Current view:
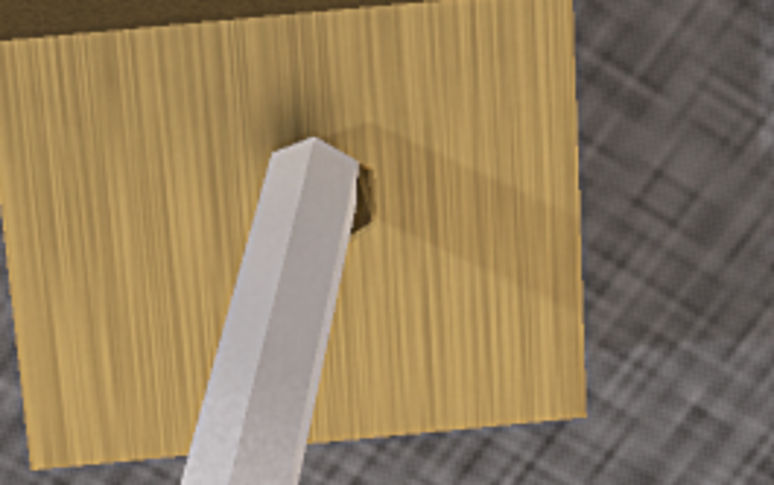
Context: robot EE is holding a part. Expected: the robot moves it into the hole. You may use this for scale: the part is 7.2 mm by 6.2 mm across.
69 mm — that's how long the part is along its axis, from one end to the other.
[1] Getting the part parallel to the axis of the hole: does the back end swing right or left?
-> right
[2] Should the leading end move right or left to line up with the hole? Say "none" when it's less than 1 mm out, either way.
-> none
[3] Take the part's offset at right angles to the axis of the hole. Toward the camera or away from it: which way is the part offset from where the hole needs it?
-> Toward
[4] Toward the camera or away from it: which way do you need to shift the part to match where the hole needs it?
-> Away
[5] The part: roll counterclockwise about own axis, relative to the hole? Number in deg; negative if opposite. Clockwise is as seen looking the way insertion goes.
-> -4
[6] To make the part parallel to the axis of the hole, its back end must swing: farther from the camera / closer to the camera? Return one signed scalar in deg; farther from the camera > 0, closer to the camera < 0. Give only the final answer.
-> -9
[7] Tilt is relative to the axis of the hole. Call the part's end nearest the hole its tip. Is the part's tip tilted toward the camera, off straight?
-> Yes.
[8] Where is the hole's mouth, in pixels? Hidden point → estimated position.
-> (323, 202)
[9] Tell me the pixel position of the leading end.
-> (315, 174)
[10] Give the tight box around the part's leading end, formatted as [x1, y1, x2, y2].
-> [272, 135, 357, 212]
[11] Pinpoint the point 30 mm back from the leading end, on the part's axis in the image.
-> (246, 459)
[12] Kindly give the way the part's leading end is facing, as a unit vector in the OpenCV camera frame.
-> [0.20, -0.47, 0.86]
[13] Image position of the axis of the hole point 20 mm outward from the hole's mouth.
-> (357, 325)
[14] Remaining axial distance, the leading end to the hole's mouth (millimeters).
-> 3 mm
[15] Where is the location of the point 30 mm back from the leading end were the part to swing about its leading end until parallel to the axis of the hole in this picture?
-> (369, 372)
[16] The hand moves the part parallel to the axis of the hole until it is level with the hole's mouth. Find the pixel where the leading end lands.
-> (310, 156)
